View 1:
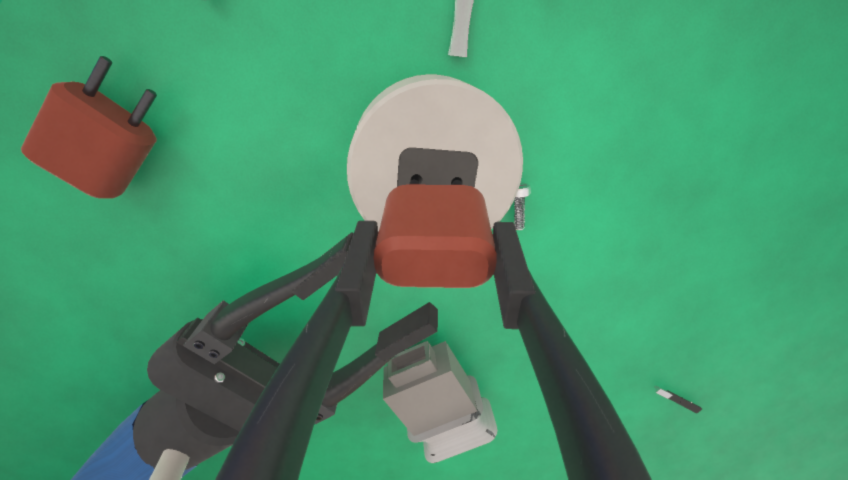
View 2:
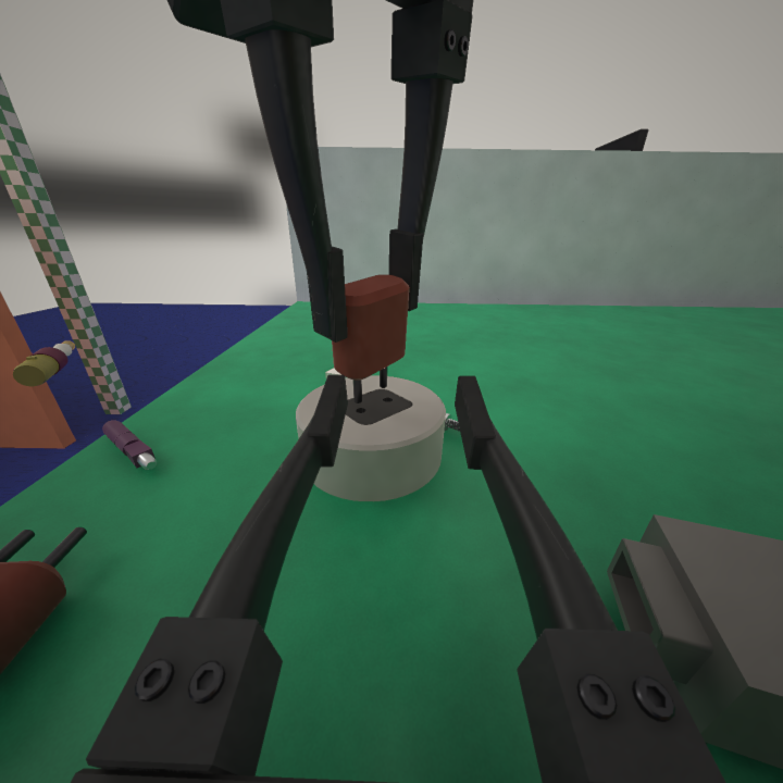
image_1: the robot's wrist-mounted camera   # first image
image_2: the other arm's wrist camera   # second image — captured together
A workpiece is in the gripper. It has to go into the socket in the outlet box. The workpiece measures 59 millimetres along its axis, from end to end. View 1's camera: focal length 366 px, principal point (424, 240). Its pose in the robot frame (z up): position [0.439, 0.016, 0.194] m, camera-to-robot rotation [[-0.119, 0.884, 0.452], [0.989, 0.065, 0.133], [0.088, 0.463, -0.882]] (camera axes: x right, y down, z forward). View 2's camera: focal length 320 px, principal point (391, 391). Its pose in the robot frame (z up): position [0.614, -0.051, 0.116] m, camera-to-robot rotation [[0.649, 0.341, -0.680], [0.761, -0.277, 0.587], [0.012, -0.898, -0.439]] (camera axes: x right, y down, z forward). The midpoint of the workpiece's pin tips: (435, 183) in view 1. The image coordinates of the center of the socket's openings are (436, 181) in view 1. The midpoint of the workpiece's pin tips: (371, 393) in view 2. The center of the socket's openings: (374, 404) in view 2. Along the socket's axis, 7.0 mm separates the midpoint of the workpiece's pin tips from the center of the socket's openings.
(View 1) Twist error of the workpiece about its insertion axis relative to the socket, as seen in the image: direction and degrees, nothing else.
counterclockwise 6°

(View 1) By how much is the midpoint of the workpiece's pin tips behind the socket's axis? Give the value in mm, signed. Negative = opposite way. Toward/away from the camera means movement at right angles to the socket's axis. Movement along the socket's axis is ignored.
-1.6

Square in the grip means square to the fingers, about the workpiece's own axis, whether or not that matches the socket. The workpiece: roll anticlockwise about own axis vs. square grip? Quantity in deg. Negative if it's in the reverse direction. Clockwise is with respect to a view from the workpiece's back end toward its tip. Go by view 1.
0

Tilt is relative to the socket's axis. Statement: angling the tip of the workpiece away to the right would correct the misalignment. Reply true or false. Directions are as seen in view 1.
false

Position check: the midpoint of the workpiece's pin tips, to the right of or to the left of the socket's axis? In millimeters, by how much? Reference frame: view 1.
Left, 0.9 mm

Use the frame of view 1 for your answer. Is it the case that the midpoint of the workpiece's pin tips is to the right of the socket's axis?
No

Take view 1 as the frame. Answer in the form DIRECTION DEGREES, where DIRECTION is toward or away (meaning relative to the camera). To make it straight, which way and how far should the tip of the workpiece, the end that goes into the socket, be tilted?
away 5

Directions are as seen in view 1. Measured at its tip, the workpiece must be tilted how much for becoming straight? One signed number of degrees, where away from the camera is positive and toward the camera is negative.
+5°
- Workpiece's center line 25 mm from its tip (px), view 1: (435, 213)
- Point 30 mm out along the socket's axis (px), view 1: (445, 205)
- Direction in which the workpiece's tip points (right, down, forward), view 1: [0.03, -0.58, 0.81]
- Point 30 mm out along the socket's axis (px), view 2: (374, 353)
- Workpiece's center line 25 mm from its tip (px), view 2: (370, 353)
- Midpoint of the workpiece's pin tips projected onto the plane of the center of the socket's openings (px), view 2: (371, 405)
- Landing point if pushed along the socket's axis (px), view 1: (433, 178)
